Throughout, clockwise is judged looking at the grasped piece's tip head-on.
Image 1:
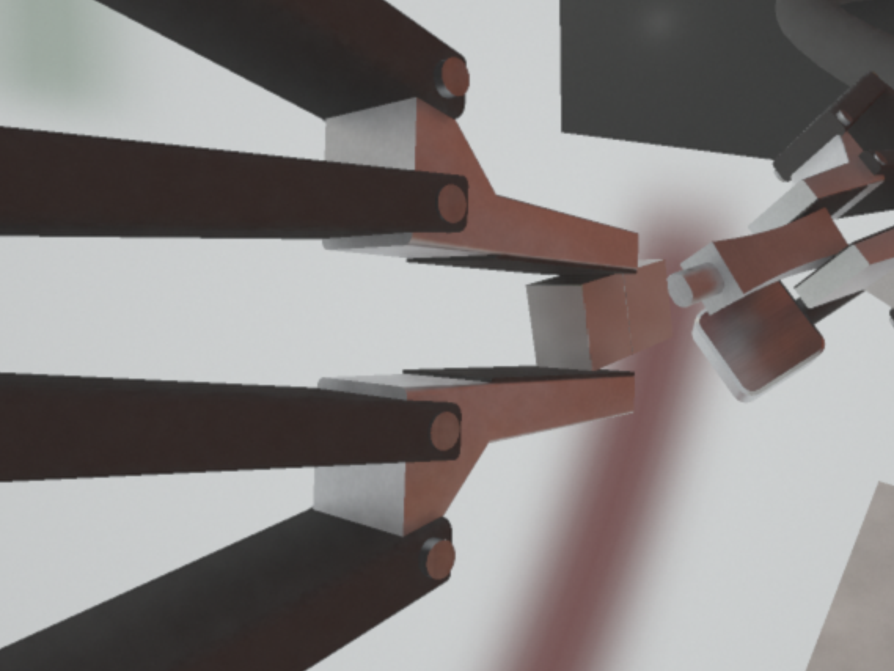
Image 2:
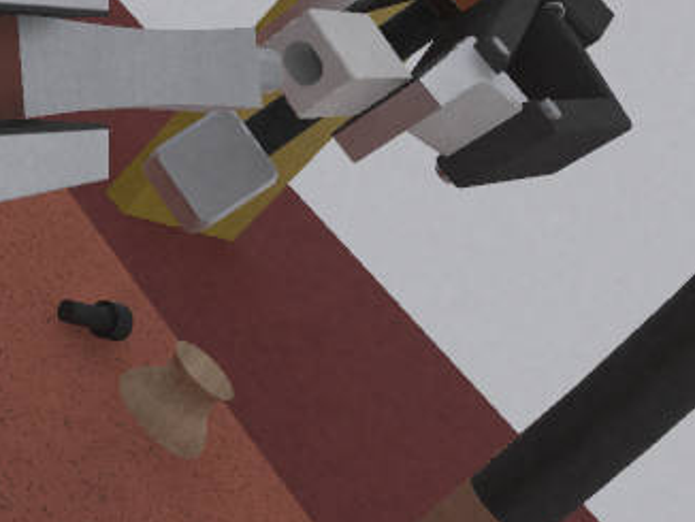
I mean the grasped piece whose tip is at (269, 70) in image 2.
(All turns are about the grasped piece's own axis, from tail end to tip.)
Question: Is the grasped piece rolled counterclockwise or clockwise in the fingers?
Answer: clockwise
